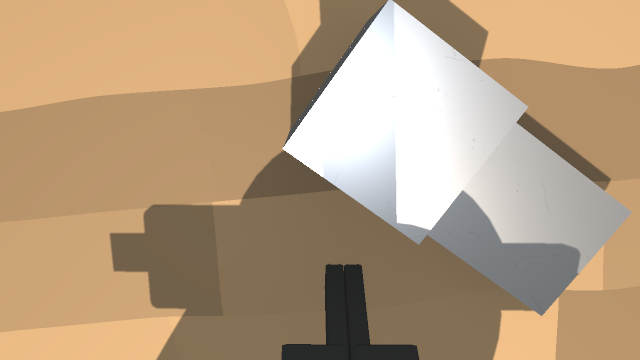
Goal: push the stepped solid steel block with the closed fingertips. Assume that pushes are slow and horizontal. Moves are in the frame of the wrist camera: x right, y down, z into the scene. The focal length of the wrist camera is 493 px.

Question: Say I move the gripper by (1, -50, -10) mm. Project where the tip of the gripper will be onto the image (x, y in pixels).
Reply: (349, 98)

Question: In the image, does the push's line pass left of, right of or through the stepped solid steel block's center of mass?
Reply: Left of it

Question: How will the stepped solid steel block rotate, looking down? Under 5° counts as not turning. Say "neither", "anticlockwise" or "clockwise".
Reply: clockwise

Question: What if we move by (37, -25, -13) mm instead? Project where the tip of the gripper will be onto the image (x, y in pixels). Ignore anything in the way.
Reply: (481, 190)
